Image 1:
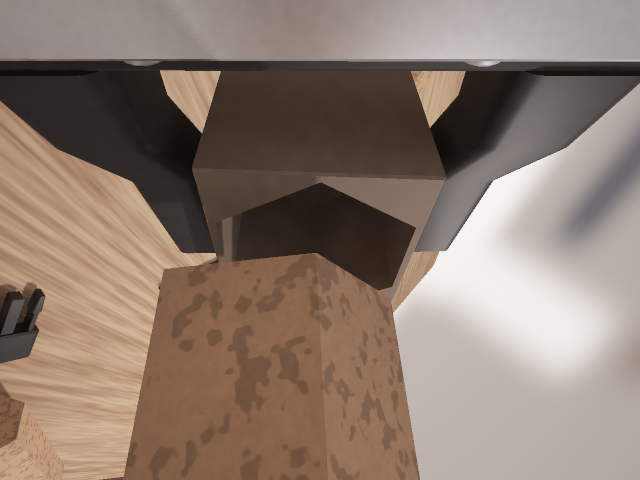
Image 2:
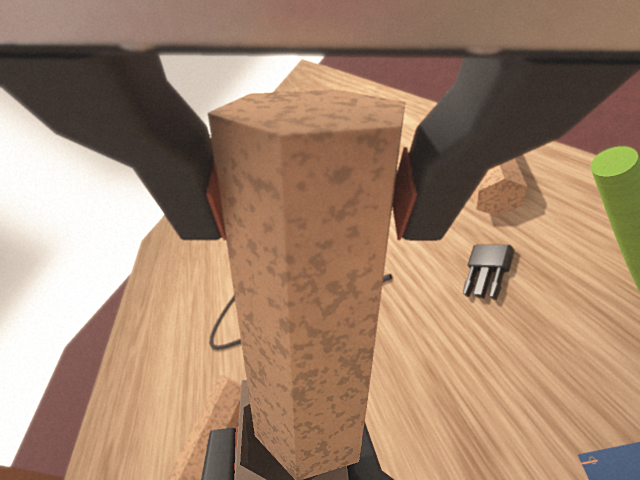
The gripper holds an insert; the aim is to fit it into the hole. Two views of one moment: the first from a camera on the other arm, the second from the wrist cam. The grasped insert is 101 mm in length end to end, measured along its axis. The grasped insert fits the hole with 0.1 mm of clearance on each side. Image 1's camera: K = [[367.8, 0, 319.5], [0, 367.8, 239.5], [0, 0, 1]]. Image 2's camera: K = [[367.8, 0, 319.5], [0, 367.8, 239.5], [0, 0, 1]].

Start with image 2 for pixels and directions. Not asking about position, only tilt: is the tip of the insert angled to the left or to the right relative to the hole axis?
Right
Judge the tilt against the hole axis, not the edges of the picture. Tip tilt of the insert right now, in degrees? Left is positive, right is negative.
-3°
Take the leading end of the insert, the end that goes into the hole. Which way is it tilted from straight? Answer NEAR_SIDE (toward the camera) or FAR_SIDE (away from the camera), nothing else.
NEAR_SIDE
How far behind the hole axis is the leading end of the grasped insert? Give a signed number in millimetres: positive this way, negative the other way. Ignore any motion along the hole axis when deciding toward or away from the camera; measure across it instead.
-1.6
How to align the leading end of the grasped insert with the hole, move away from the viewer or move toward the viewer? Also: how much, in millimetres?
Away, 1.6 mm
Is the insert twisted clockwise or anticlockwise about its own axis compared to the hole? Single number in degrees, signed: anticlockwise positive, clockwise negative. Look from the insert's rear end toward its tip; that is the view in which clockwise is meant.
-19
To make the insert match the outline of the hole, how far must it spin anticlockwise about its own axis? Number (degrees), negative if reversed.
19
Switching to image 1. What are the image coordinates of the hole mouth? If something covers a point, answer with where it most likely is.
(314,258)
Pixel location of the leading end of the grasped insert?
(270,309)
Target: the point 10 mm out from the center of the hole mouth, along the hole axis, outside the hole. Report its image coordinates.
(315,305)
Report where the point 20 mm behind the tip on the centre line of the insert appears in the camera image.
(267,449)
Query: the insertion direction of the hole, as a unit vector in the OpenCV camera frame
[-0.02, -0.79, 0.62]
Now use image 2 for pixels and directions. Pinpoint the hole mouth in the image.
(290,430)
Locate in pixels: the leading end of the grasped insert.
(313,420)
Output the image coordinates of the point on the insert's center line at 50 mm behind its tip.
(313,308)
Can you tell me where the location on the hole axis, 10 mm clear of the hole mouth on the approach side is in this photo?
(290,417)
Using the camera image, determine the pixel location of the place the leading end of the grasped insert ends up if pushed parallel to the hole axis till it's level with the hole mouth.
(311,436)
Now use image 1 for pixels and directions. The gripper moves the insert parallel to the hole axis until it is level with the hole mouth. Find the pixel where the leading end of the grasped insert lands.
(275,250)
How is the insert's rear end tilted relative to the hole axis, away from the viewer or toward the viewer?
Away
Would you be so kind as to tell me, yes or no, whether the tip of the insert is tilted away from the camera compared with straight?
No
